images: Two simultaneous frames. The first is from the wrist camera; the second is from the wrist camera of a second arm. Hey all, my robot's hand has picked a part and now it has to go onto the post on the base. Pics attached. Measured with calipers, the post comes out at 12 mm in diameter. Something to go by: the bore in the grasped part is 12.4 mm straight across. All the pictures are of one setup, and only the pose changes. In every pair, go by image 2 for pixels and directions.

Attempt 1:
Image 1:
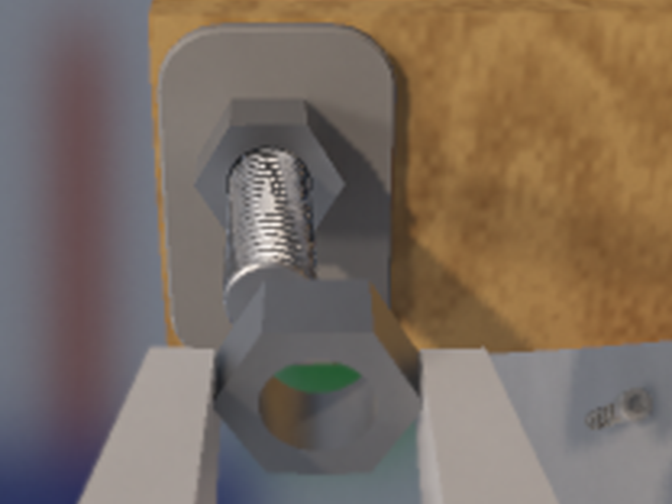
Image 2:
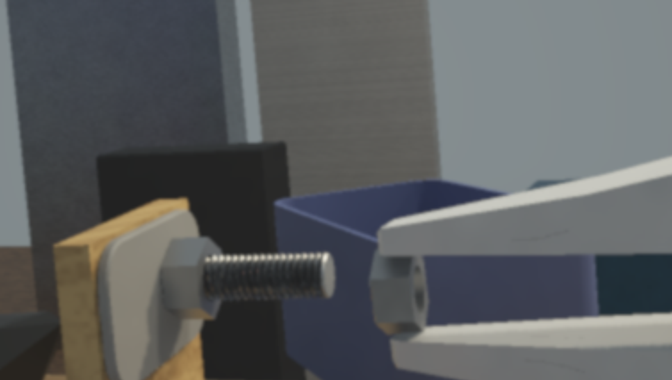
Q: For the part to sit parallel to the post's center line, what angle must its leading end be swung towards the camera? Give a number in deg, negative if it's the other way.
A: 2.0

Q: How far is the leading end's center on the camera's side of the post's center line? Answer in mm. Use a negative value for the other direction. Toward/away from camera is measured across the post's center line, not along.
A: -3

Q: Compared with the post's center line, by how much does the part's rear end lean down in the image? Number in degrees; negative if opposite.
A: -2.1

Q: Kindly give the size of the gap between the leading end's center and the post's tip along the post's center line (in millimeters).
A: 13 mm

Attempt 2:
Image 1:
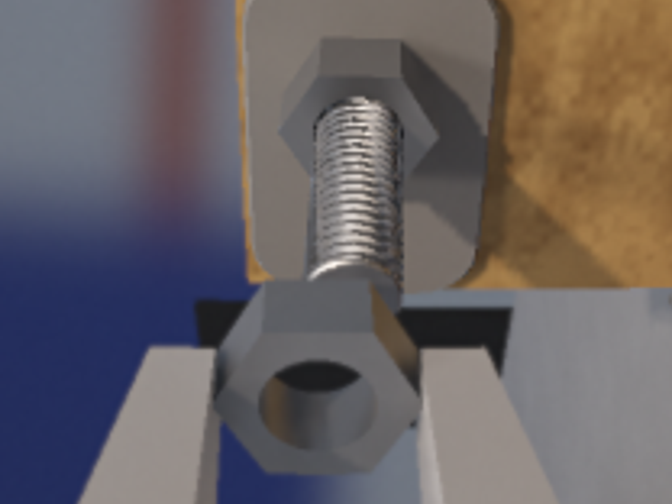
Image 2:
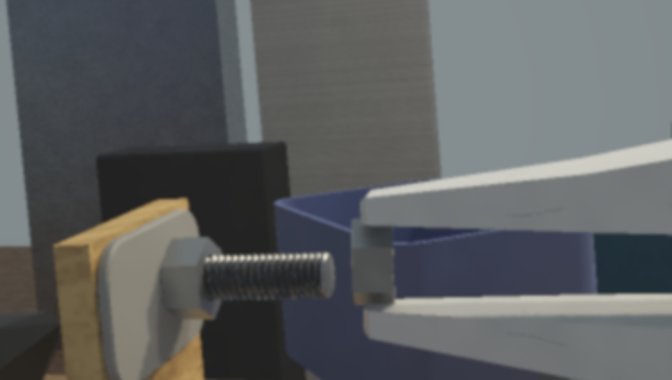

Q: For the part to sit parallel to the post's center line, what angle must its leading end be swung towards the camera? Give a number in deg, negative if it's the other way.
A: -10.6

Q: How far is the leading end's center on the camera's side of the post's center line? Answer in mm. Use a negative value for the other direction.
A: 2

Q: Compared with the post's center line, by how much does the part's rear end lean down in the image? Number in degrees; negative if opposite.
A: 0.5

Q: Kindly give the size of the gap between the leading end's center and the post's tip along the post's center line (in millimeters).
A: 7 mm

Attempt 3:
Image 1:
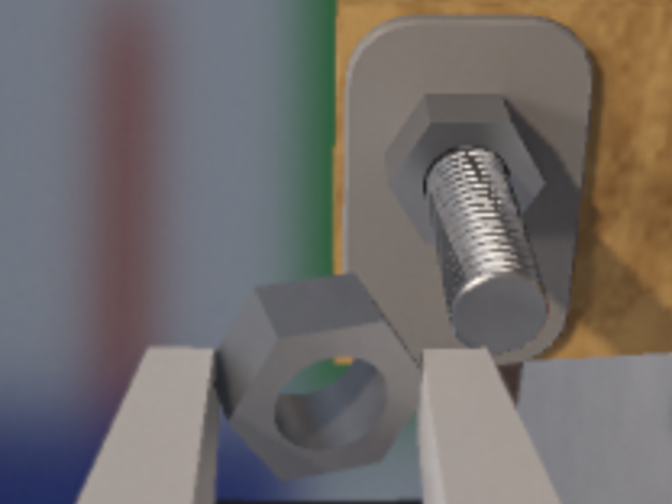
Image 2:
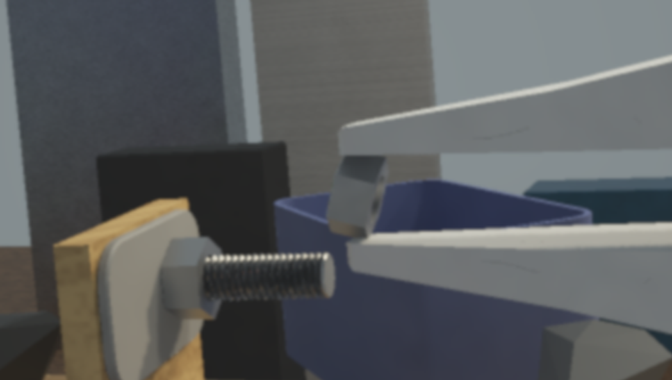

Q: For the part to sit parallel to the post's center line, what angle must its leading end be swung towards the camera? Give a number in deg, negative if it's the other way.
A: -3.7

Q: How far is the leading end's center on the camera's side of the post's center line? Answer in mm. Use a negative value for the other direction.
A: 6

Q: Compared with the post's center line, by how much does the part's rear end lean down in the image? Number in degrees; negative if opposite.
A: 16.1

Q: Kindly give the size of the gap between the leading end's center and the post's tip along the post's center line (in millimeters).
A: 5 mm

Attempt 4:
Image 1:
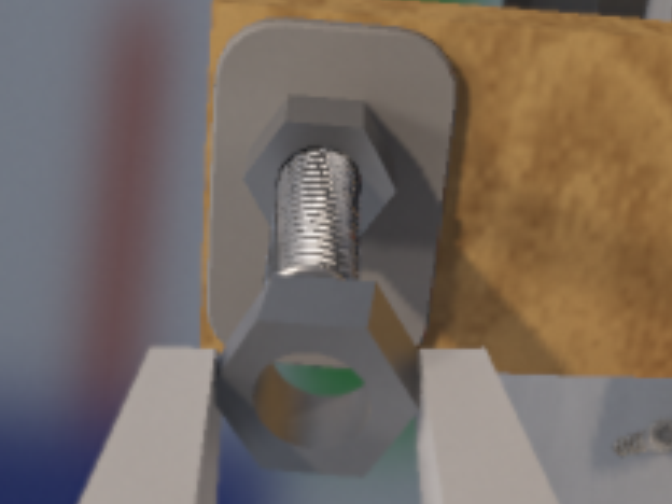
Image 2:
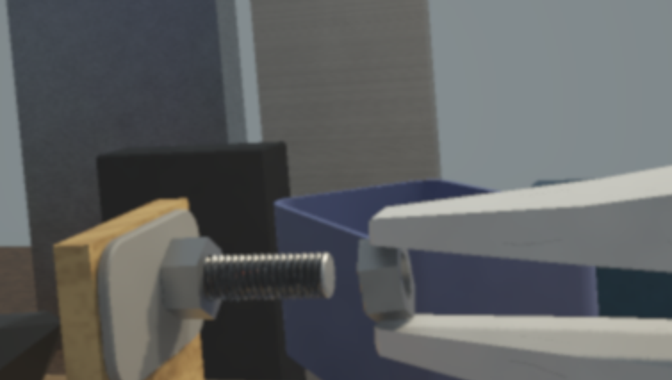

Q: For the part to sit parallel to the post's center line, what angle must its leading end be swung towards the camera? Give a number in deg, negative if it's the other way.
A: -0.9

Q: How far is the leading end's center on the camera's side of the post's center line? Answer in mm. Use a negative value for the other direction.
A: -1

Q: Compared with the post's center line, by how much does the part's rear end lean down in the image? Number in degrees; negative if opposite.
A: -6.2

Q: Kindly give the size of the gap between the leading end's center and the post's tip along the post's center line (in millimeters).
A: 10 mm

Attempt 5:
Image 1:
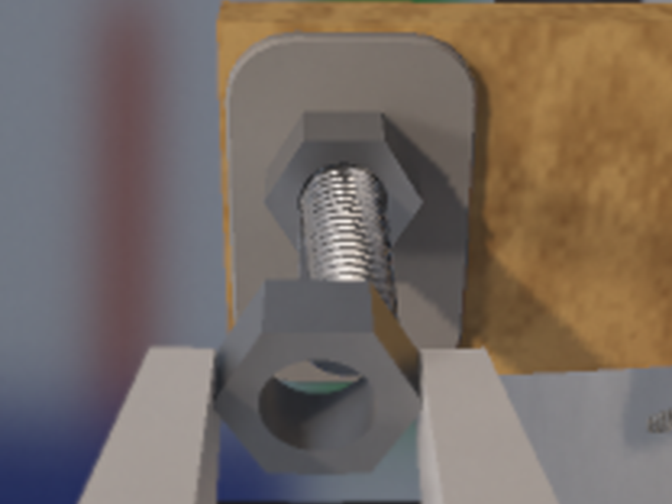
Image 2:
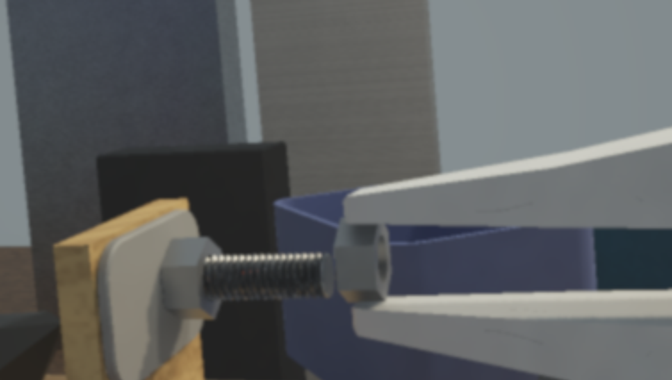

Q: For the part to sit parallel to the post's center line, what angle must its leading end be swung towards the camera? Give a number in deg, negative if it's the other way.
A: 0.0

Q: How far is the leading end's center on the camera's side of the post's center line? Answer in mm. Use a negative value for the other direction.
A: 0

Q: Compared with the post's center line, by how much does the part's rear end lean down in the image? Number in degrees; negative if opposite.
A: 0.0

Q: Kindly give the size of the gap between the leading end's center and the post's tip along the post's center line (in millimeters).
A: 4 mm

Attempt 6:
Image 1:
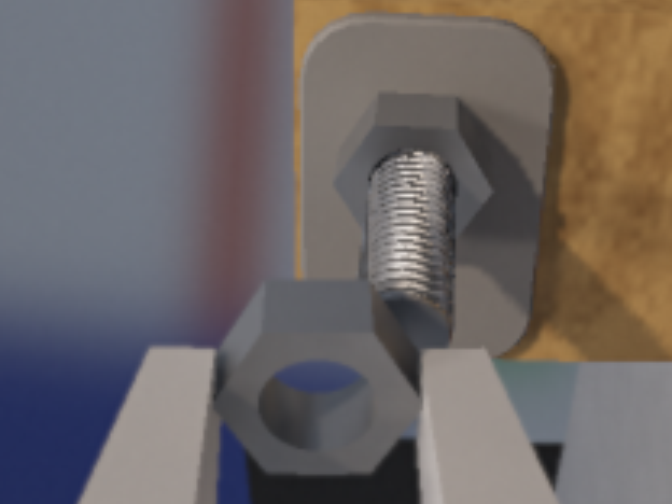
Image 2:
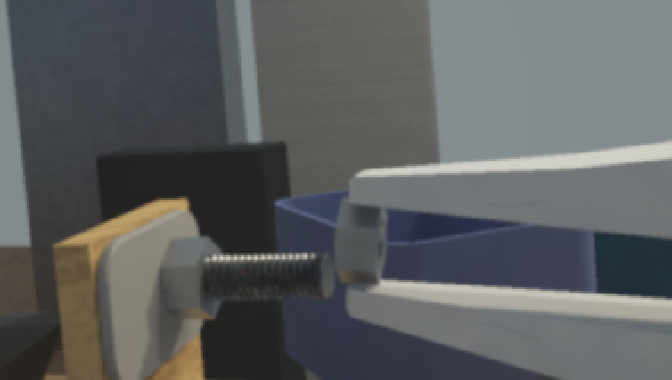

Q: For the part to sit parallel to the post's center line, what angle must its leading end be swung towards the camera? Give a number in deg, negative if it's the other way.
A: -4.7

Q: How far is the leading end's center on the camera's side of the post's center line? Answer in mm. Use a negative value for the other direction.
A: 2

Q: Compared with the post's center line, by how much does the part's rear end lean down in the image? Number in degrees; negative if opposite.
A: 5.4

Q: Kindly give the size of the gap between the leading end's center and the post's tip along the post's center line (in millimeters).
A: 4 mm
